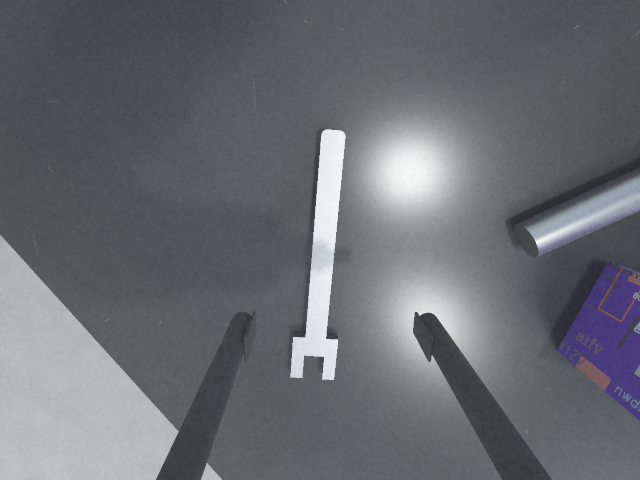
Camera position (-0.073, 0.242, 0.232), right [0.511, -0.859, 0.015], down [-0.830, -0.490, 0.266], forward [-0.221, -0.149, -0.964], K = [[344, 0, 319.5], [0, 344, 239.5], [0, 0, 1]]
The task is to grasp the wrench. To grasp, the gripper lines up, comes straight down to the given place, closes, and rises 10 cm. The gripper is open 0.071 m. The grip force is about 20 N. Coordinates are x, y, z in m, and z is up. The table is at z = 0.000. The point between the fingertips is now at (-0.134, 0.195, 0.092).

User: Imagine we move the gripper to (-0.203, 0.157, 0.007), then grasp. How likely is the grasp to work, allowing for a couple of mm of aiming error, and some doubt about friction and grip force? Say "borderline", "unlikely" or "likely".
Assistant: borderline
